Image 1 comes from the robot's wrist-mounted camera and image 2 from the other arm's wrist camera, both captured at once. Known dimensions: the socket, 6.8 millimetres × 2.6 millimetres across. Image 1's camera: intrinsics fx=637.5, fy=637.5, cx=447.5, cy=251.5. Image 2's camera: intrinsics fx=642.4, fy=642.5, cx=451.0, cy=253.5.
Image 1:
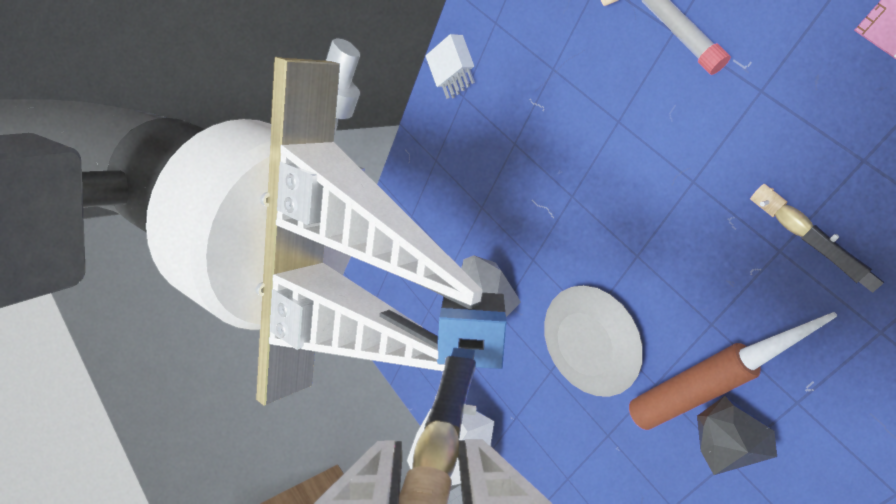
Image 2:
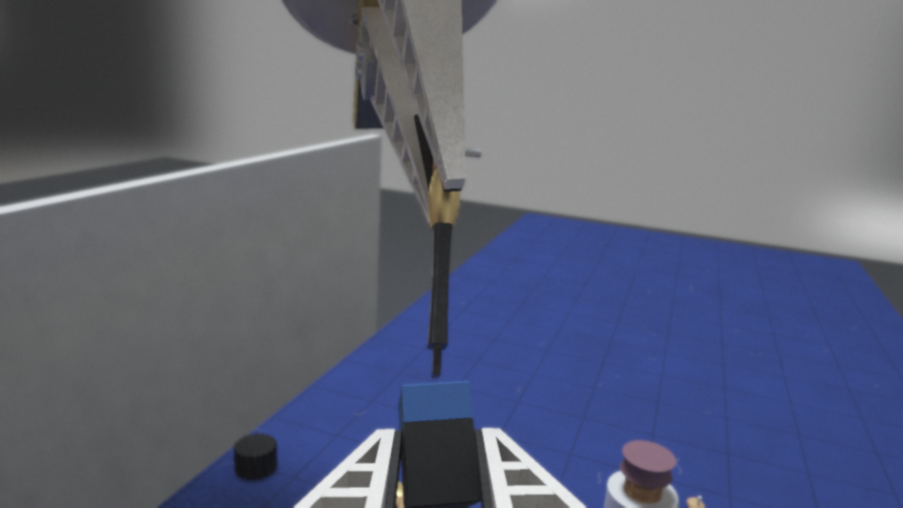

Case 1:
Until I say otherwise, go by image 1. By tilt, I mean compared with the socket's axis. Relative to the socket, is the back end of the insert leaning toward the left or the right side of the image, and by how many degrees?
Toward the left side, 6 degrees

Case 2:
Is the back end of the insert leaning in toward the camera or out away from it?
away

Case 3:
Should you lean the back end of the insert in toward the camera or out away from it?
toward

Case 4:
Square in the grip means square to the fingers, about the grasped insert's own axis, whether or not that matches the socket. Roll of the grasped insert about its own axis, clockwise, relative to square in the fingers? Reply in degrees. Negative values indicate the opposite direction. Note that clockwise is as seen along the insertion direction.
3

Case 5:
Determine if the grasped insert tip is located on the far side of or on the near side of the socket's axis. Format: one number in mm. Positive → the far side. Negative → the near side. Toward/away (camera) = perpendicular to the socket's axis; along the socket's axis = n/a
0.9

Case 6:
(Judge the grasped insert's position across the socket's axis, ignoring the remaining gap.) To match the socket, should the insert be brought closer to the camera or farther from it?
Closer
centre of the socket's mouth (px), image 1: (471, 344)
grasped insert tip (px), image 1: (464, 351)
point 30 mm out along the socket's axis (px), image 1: (469, 396)
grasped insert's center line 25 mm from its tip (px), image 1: (449, 404)
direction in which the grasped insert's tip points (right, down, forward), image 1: [0.16, -0.36, 0.92]
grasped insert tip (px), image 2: (435, 376)
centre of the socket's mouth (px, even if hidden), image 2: (431, 392)
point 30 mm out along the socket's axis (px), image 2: (422, 268)
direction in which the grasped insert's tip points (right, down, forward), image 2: [-0.04, 0.94, -0.33]
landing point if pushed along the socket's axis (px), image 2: (436, 390)
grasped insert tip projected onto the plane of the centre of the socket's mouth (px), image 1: (464, 346)
